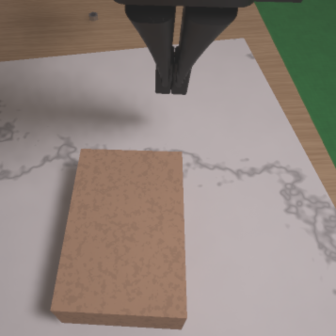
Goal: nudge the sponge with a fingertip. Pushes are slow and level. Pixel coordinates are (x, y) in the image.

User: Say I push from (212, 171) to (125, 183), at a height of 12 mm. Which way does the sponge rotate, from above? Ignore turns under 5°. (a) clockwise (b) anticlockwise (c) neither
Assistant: b
